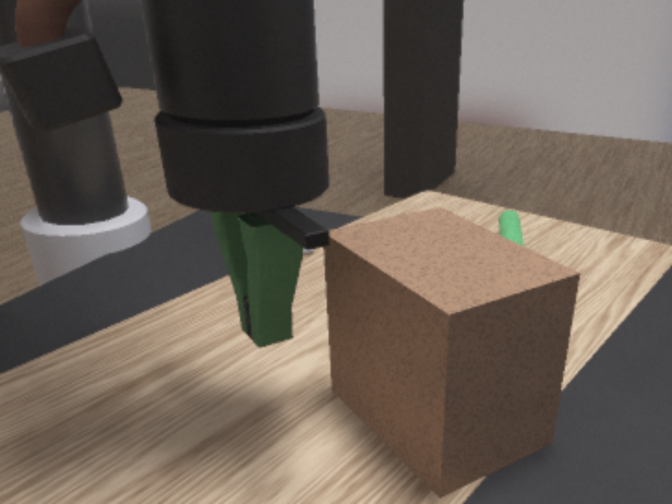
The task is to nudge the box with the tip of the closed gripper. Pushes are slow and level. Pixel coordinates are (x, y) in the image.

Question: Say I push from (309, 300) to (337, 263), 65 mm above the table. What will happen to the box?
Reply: It slides, and turns clockwise by about 20° (seen from above).

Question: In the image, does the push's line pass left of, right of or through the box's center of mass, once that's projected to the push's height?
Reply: Left of it

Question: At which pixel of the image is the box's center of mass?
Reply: (439, 339)

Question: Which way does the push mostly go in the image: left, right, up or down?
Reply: up
